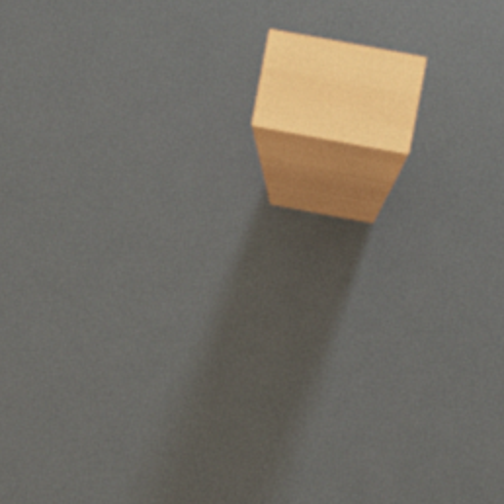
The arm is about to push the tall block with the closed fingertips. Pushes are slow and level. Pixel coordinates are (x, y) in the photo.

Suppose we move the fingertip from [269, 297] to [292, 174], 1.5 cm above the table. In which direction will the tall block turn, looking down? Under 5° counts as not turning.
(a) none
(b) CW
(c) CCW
b

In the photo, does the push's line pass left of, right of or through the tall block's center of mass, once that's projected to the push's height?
Left of it

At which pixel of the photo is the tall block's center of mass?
[332, 146]

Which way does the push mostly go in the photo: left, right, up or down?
up
